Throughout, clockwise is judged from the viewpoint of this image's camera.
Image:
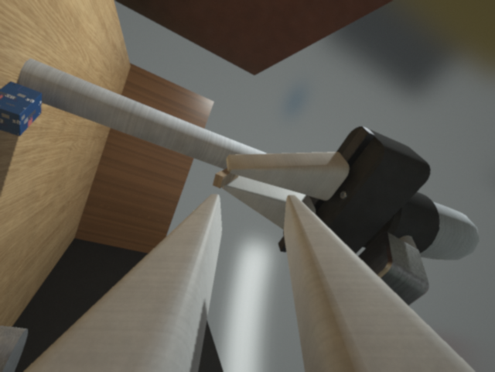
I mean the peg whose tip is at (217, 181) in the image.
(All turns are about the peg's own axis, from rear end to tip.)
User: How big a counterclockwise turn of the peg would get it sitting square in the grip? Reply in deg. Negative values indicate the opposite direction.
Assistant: -11
